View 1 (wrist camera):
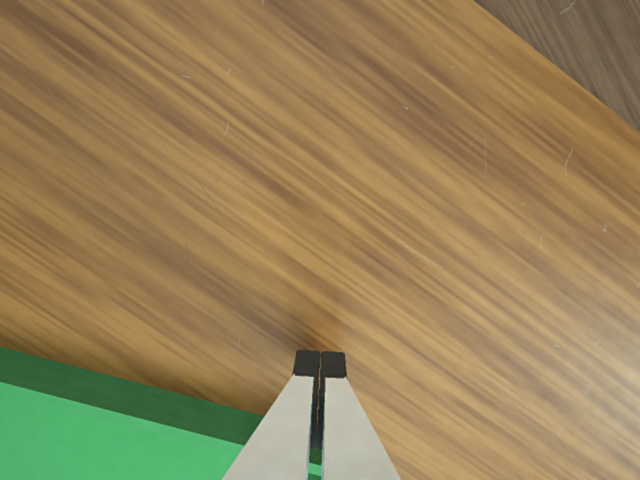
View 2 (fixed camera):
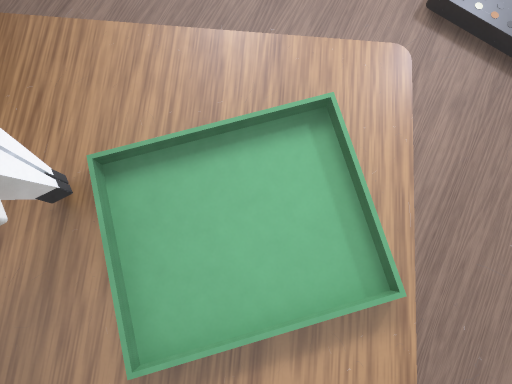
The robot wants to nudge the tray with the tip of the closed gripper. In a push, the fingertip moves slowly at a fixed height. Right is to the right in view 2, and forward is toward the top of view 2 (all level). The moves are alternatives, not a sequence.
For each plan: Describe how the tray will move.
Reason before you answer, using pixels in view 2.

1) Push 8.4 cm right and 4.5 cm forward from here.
Center of mass: (240, 225)
Path: (58, 189) to (166, 136)
Looking along the push, its line passes 9.4 cm left of the center of mass.
Pushing on the left turns it clockwise.
Answer: It slides, and turns clockwise by about 25° (seen from above).

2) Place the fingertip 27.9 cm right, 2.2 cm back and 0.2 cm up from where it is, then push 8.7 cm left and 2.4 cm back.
Center of mass: (240, 225)
Path: (408, 216) to (298, 247)
Looking along the push, its line passes 3.0 cm left of the center of mass.
Pushing on the left turns it clockwise.
Answer: It slides, and turns clockwise by about 10° (seen from above).

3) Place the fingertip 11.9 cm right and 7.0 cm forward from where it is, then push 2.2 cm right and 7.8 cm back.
Center of mass: (240, 225)
Path: (209, 109) to (234, 200)
The line of the push goes through the center of mass.
That leaves almost no lever to turn it.
Answer: It slides along with almost no turn.

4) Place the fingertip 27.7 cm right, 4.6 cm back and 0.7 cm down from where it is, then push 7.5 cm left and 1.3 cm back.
Center of mass: (240, 225)
Path: (403, 248) to (310, 265)
Looking along the push, its line passes 4.1 cm left of the center of mass.
Pushing on the left turns it clockwise.
Answer: It slides, and turns clockwise by about 10° (seen from above).

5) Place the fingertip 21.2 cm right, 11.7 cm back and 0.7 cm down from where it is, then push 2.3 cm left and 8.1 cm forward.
Center of mass: (240, 225)
Path: (325, 343) to (293, 235)
Looking along the push, its line passes 3.9 cm right of the center of mass.
Pushing on the right turns it counterclockwise.
Answer: It slides, and turns counterclockwise by about 20° (seen from above).

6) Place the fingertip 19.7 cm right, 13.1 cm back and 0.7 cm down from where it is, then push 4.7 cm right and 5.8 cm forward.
Center of mass: (240, 225)
Path: (306, 362) to (364, 282)
Looking along the push, its line passes 10.4 cm right of the center of mass.
Pushing on the right turns it counterclockwise.
Answer: It slides, and turns counterclockwise by about 10° (seen from above).
